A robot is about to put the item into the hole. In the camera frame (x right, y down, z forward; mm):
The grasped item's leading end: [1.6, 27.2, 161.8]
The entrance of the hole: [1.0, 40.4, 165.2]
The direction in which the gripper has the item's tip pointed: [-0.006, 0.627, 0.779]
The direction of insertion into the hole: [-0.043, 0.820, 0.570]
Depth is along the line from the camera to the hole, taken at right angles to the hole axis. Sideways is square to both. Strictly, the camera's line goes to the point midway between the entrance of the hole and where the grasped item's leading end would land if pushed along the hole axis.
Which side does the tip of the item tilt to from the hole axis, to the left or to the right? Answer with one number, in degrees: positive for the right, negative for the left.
1.1

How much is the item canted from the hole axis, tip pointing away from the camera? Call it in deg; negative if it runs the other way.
16.4

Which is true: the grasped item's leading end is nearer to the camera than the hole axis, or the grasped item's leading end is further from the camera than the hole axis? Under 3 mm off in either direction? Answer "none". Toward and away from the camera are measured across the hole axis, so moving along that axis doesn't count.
further
